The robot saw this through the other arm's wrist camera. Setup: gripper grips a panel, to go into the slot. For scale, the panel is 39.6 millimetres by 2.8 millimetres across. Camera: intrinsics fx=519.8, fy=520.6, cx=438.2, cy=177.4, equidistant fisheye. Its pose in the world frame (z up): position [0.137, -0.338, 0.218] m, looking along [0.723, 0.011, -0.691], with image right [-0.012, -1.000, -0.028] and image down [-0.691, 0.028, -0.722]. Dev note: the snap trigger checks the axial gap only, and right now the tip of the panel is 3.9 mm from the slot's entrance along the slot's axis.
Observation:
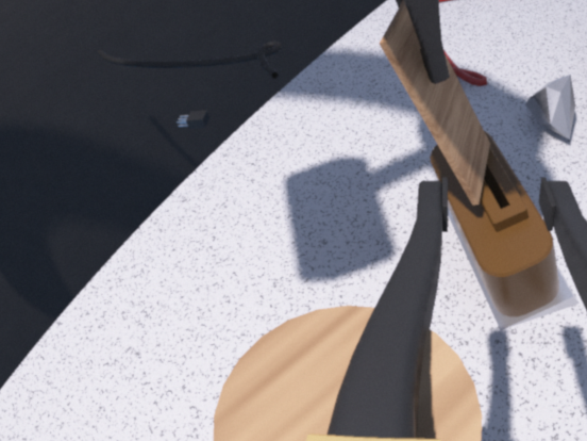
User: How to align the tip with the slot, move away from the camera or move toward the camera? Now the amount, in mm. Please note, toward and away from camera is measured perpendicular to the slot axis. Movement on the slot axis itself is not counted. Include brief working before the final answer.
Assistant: Tip at (482, 172), slot at (488, 176)
Gap along the axis ≈ 3.9 mm
Pushed straight in, it lands at (483, 178)
Its miss has a component of 0.7 px toward the camera
Scale that way ≈ 1.59 px/mm
Offset = 0.7 / 1.59 = 0.4 mm
Answer: away, 0.4 mm

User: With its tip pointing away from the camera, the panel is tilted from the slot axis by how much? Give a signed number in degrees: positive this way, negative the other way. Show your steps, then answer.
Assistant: If it were straight, the panel would be seen about 43° from end-on
It's seen about 52° from end-on
Its rear end leans 52 - 43 = 9° away from the camera, so its tip points toward the camera
Answer: -9

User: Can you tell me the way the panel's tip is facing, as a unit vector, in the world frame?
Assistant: [-0.05, -0.39, -0.92]

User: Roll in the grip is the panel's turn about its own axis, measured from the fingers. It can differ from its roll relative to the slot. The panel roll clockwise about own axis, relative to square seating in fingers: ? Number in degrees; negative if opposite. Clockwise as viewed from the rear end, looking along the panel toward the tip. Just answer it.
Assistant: +27

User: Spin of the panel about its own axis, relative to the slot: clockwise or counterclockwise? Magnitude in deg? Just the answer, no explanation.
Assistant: clockwise, 28 deg

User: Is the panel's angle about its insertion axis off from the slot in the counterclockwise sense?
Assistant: No.

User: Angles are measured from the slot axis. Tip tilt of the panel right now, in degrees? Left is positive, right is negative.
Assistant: -9°

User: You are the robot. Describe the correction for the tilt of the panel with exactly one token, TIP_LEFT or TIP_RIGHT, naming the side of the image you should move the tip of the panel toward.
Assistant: TIP_LEFT

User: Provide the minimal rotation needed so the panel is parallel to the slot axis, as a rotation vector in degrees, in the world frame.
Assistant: [10, -6, 2]

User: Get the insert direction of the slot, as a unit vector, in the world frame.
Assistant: [0.07, -0.23, -0.97]

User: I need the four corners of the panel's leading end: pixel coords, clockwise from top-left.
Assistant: (484, 144), (490, 143), (478, 204), (472, 205)

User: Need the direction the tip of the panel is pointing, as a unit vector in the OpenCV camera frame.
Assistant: [0.42, 0.69, 0.60]

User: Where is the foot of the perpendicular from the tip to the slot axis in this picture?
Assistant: (486, 170)
